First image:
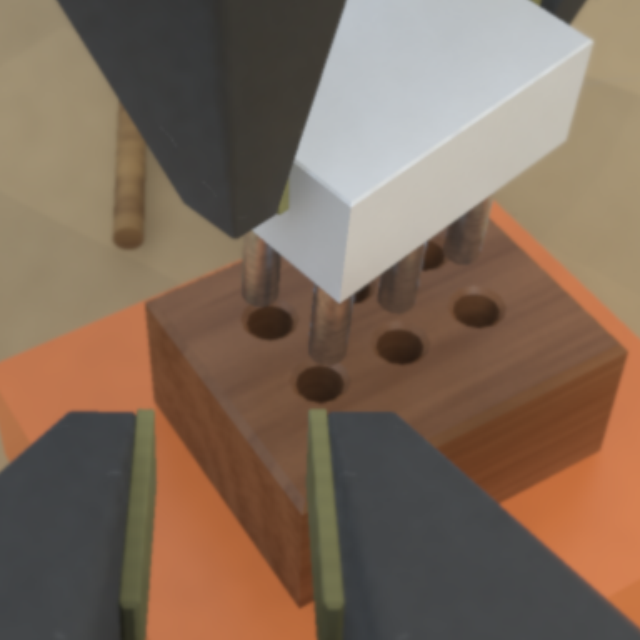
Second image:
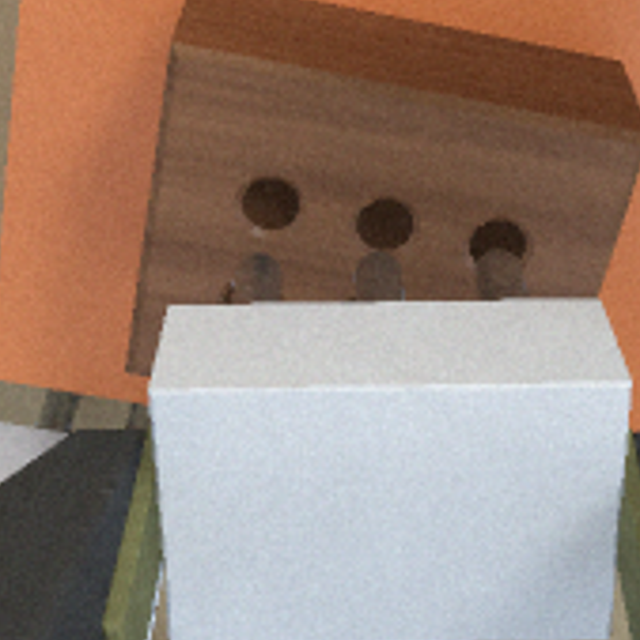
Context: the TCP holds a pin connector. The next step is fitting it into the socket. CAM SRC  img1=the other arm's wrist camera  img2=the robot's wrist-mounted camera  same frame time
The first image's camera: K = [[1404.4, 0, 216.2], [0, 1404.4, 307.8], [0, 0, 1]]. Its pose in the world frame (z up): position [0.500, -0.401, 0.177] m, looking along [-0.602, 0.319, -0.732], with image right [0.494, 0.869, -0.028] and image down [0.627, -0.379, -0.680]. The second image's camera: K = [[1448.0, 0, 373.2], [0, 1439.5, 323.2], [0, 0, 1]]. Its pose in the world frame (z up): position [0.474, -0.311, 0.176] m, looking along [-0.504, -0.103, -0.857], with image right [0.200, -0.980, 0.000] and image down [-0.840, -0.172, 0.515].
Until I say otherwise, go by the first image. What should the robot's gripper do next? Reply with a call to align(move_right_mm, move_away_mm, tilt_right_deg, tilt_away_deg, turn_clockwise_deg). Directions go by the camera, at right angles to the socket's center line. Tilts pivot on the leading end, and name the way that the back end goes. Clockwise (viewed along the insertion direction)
align(1.8, -0.9, -3, 4, 12)
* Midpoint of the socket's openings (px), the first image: (373, 313)
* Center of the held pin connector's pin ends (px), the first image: (362, 271)
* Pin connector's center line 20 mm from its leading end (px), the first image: (377, 159)
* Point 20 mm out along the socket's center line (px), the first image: (382, 199)
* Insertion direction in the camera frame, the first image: [0.03, 0.68, 0.73]
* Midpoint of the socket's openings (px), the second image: (373, 277)
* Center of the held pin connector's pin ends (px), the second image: (378, 326)
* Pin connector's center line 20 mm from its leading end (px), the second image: (384, 424)
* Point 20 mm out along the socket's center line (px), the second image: (373, 381)
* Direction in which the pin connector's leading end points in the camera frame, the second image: [-0.02, -0.44, 0.90]
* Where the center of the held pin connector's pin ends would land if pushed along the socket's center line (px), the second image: (378, 293)
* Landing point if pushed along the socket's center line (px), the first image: (359, 307)
